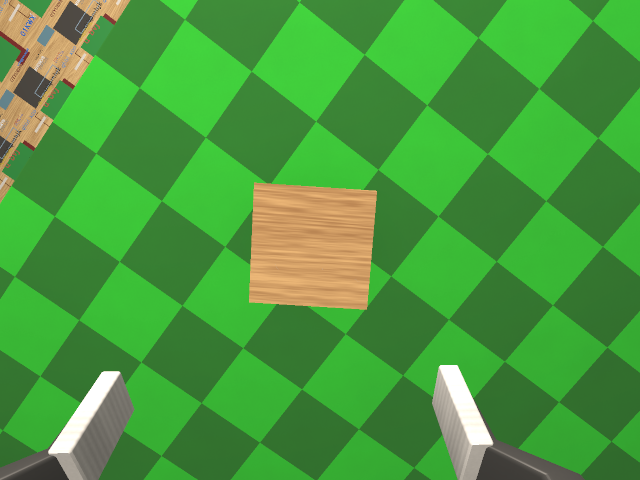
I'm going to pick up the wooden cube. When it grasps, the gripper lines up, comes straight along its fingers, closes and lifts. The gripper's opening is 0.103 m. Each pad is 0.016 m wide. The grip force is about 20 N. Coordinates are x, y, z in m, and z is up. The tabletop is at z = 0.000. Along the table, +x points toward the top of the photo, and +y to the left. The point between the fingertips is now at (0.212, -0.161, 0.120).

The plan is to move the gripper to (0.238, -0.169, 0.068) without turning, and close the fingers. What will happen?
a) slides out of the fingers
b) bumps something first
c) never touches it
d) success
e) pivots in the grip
c

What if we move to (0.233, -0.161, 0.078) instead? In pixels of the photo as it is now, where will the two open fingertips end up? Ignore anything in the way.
(175, 295) and (406, 291)

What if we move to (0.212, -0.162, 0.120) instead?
(129, 390) and (436, 384)

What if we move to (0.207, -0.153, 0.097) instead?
(140, 371) and (396, 366)

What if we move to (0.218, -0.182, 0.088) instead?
(217, 336) and (460, 331)

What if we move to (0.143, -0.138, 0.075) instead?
(139, 473) and (351, 469)

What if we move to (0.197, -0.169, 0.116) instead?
(160, 423) and (451, 418)

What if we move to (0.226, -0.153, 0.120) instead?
(99, 350) and (410, 344)
